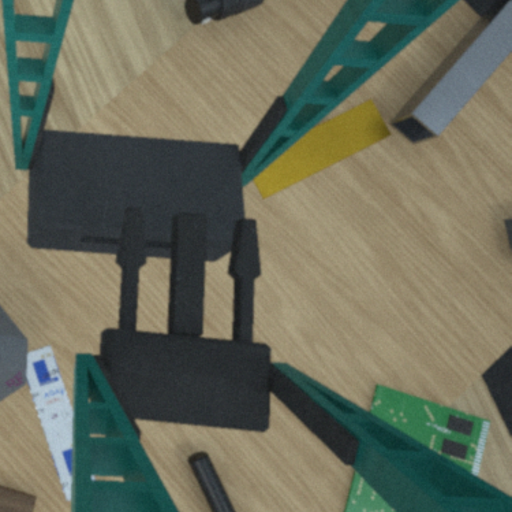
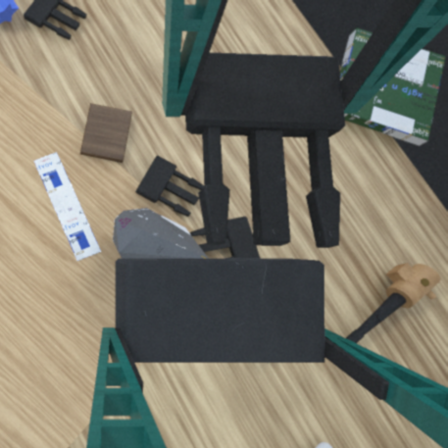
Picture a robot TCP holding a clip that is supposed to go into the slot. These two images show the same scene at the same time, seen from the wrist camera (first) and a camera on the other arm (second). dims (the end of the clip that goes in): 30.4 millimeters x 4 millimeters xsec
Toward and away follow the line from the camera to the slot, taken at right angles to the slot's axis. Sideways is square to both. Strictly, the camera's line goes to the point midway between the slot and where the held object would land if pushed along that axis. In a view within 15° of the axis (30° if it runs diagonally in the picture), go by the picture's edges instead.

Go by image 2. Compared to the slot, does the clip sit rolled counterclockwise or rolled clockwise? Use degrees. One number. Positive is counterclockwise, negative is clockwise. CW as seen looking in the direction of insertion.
1

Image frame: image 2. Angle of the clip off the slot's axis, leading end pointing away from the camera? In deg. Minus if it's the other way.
-10

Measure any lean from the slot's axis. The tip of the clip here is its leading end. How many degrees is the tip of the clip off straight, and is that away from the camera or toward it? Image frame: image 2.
10°, toward the camera

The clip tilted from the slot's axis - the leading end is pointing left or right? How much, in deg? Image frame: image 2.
Right, 3°

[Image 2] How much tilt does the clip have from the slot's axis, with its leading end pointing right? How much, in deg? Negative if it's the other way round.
3

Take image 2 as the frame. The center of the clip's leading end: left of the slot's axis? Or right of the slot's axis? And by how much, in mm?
Right, 14 mm

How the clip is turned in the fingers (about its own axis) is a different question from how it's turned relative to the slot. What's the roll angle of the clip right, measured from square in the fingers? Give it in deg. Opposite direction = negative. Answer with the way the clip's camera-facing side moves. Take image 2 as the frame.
0

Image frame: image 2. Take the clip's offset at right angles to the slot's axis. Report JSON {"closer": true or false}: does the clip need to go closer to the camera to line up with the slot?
{"closer": false}

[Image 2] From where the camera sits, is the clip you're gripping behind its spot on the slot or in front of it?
In front

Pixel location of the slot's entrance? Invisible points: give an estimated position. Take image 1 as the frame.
(139, 243)

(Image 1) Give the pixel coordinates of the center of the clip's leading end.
(189, 214)

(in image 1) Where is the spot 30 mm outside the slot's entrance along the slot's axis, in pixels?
(143, 355)

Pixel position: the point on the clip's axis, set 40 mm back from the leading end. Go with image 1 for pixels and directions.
(181, 403)

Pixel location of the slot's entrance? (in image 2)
(212, 259)

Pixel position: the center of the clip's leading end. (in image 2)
(272, 244)

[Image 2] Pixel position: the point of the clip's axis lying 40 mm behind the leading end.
(260, 75)

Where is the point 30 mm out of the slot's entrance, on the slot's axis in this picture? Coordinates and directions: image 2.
(211, 155)

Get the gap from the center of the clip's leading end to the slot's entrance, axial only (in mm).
4 mm

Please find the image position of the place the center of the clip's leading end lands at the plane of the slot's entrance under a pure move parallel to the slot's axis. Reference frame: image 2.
(272, 265)

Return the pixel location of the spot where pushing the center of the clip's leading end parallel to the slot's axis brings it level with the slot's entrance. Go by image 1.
(188, 195)

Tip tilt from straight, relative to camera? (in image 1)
9° toward the camera.

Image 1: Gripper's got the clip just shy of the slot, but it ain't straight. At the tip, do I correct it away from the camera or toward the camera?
Away

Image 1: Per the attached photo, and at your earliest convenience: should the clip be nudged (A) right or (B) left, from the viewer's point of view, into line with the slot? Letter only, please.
B

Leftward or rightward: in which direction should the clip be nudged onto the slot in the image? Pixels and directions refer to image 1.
Leftward

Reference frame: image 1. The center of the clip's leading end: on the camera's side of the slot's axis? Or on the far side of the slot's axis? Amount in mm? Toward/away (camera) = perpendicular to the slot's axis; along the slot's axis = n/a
Camera's side, 31 mm

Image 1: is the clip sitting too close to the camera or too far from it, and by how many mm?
too close to the camera, 31 mm
